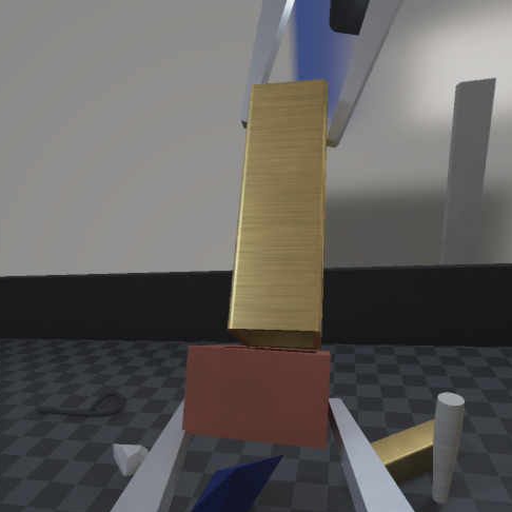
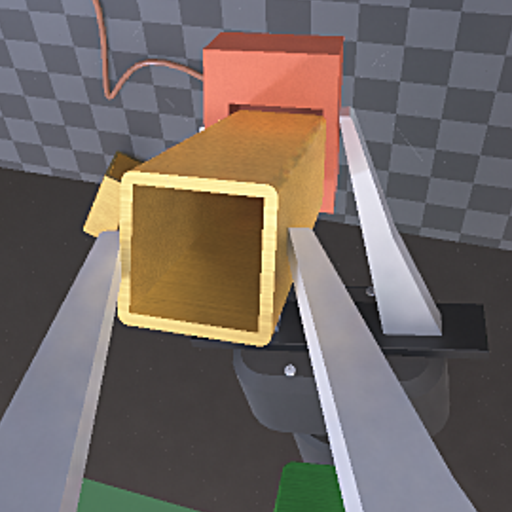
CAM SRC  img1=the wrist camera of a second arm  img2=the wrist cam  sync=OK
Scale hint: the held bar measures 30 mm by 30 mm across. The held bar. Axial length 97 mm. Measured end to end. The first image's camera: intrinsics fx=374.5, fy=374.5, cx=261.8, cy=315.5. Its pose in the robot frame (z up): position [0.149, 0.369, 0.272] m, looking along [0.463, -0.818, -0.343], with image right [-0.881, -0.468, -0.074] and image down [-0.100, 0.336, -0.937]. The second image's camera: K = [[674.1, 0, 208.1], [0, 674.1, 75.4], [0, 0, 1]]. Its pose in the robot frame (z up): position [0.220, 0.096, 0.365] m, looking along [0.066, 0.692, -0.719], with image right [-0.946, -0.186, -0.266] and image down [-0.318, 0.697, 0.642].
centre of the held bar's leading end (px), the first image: (277, 339)
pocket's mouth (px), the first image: (273, 349)
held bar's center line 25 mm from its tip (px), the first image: (281, 273)
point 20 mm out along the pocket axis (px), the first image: (276, 293)
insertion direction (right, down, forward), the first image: [-0.06, 1.00, -0.06]
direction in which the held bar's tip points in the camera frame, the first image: [-0.07, 0.96, -0.26]
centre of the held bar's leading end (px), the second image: (277, 158)
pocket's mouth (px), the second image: (274, 150)
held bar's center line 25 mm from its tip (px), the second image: (264, 174)
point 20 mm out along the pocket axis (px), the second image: (264, 175)
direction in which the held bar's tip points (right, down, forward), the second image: [0.26, -0.07, 0.96]
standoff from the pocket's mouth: 3.5 mm
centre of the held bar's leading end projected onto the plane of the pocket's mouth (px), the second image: (279, 154)
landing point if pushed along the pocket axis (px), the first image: (277, 349)
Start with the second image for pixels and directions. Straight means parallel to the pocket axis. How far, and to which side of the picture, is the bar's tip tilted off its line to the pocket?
5° to the right
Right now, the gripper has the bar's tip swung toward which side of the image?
Right
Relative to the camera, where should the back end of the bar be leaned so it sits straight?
Away from the camera
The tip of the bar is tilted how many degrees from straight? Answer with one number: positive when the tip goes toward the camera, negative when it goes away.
-11°
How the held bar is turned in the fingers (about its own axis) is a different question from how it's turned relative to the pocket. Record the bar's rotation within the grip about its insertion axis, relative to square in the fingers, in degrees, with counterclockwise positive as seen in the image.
-3°
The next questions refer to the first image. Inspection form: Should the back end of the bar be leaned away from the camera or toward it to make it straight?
The back end should be leaned 12° toward the camera.
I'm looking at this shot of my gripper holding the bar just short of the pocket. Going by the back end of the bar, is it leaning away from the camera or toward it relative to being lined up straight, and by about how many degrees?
Away from the camera, 12°
